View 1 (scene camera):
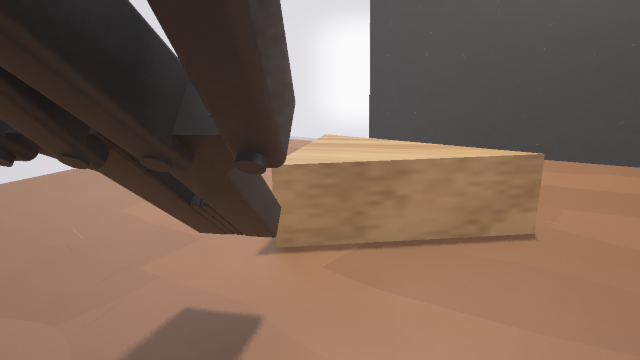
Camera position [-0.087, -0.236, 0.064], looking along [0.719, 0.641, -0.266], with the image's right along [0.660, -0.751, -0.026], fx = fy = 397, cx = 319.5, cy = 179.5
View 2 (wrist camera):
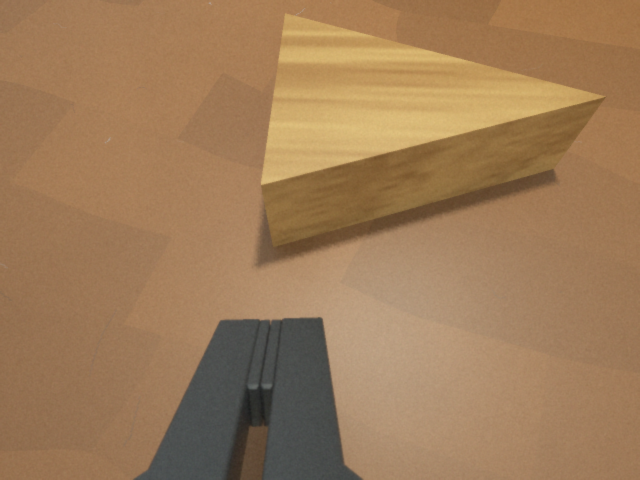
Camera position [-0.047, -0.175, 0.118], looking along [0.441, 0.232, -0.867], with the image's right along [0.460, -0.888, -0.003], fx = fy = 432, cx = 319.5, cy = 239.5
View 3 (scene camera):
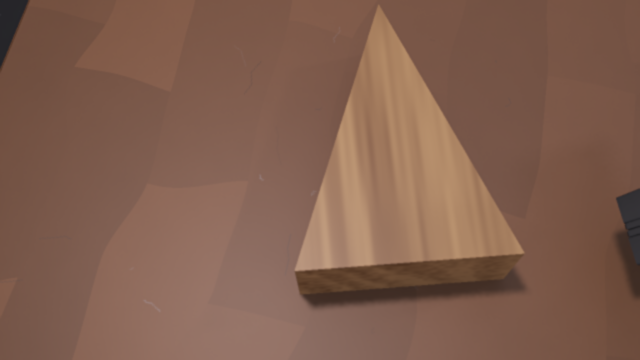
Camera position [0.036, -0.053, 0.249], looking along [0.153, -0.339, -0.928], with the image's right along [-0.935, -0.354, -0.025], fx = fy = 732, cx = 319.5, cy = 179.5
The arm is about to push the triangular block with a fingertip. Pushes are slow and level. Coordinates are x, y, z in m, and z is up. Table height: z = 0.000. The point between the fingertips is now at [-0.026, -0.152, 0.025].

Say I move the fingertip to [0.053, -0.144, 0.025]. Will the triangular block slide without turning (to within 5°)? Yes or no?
No

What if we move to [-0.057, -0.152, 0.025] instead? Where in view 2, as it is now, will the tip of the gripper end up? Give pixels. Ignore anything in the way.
[186, 478]

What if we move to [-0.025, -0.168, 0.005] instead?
[337, 385]
